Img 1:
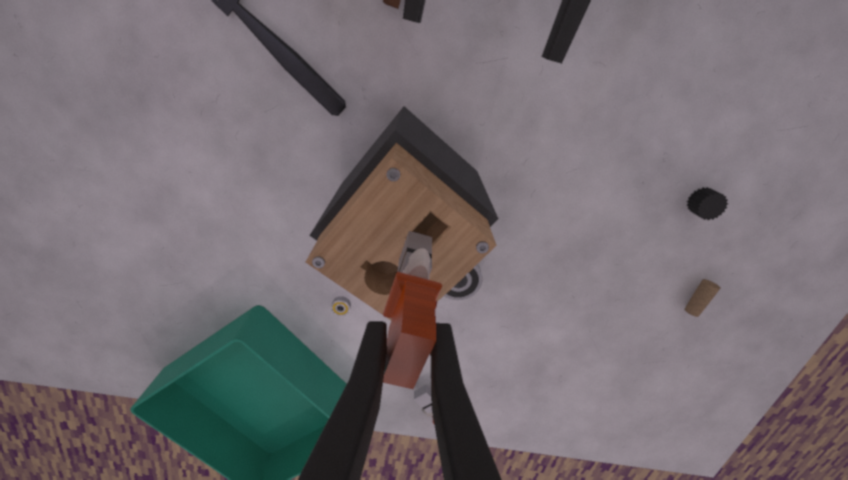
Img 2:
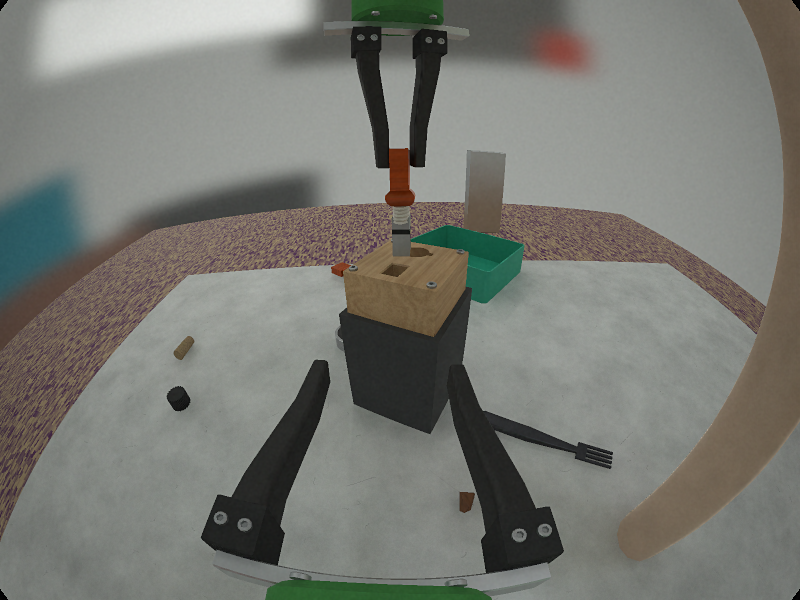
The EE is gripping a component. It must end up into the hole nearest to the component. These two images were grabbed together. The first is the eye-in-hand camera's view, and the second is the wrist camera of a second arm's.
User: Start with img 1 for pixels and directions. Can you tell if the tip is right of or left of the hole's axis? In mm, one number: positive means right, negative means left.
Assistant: -6.3
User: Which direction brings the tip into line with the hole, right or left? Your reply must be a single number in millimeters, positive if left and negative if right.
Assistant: -6.3
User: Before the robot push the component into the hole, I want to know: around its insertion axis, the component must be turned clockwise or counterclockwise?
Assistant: Clockwise
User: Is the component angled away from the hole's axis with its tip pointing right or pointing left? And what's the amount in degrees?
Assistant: Right, 1°
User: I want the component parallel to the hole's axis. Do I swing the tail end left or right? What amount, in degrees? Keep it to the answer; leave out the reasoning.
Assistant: Right, 1°
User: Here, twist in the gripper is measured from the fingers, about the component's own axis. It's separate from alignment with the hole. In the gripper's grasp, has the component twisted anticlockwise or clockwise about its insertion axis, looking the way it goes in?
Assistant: Clockwise
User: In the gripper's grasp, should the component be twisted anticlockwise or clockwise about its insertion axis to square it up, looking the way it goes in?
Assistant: Anticlockwise
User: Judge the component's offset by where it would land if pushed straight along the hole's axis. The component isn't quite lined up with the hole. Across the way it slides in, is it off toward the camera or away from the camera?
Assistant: away
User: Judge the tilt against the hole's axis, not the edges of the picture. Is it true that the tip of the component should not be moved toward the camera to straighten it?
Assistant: Yes
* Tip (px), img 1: [415, 247]
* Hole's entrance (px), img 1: [427, 232]
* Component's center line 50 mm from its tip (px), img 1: [410, 316]
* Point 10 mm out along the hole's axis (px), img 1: [428, 240]
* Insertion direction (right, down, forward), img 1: [0.00, -0.43, 0.90]
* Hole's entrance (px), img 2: [394, 269]
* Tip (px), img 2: [402, 253]
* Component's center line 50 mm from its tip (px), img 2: [400, 182]
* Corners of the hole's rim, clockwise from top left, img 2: [380, 272], [393, 263], [408, 266], [396, 276]
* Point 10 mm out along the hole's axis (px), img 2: [394, 256]
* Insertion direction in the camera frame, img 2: [0.02, 0.86, 0.51]
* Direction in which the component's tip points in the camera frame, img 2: [0.02, 0.91, 0.42]
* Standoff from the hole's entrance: 10.5 mm
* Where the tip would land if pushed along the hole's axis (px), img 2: [402, 266]
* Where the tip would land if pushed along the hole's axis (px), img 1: [415, 238]
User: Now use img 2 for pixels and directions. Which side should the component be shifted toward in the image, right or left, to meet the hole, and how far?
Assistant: Left, 5.4 mm
